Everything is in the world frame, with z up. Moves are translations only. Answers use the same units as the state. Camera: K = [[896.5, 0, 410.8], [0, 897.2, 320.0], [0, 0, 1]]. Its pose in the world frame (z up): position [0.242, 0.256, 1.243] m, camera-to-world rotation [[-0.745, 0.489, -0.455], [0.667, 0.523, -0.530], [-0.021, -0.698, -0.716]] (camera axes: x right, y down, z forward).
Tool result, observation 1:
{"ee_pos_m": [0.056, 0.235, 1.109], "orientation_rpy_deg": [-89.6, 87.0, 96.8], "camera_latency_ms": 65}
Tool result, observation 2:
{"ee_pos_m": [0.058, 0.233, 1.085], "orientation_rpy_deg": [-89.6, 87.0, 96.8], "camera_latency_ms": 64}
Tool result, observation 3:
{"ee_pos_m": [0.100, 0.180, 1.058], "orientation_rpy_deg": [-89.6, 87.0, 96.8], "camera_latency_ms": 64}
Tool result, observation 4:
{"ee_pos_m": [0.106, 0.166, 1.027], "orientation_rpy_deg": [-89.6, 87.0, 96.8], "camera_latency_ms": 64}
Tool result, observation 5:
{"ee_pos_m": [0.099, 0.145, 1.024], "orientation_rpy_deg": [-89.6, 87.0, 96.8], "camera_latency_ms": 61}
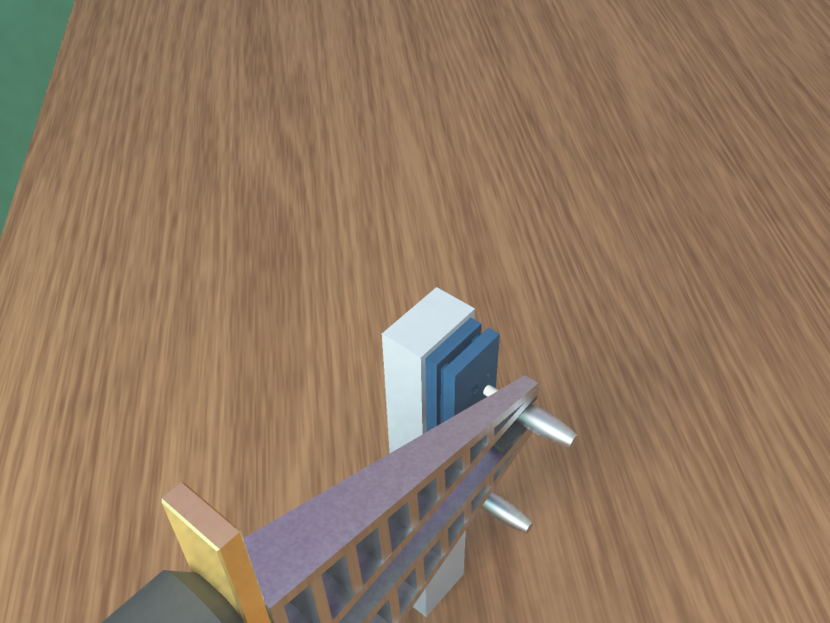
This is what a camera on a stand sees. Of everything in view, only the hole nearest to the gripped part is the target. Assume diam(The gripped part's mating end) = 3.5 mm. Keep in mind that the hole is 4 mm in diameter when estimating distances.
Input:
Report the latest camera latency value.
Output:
61 ms
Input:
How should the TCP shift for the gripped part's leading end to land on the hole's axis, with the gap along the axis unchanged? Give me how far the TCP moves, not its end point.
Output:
[0.002, 0.000, 0.000]
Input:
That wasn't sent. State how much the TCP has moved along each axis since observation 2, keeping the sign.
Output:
[0.041, -0.088, -0.061]
